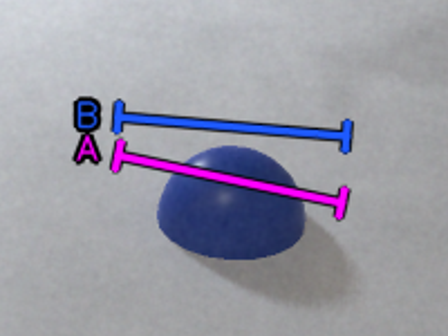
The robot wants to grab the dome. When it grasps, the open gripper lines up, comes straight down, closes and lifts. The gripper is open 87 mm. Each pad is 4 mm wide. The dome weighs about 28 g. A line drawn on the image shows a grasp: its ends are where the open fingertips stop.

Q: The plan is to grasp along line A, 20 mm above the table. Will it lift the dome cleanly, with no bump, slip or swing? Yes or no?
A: No
